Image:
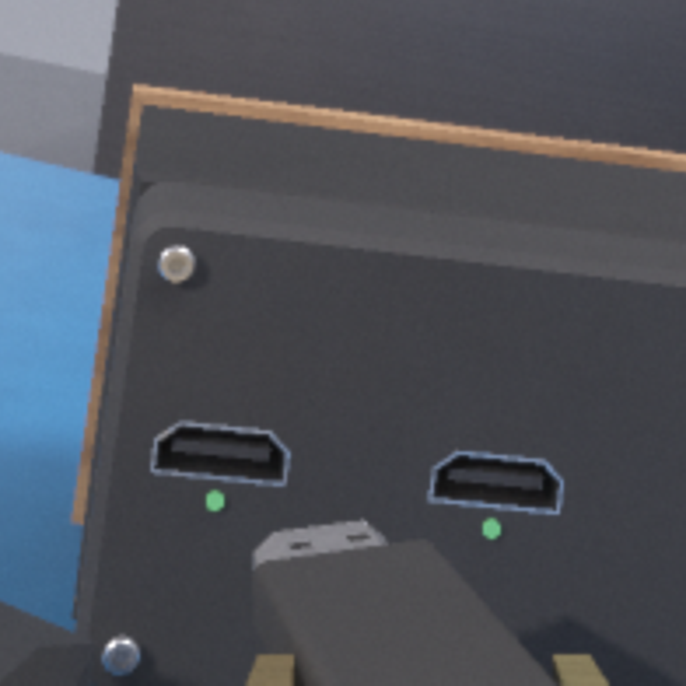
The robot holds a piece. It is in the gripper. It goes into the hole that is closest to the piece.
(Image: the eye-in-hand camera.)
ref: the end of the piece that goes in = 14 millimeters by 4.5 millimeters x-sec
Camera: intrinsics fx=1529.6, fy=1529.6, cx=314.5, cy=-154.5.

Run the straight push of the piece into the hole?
No. Tilt the piece's back end 11 degrees left, pivoting on its leading end. Roll it 8 degrees clockwise, as seen from its back end. Shift the piece 9 mm left and 5 mm to the near side. Then slide it straight in.
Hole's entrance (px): (221, 452)
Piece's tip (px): (317, 547)
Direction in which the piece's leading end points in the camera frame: [-0.28, 0.03, 0.96]
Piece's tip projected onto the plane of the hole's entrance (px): (304, 484)
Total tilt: 11 degrees
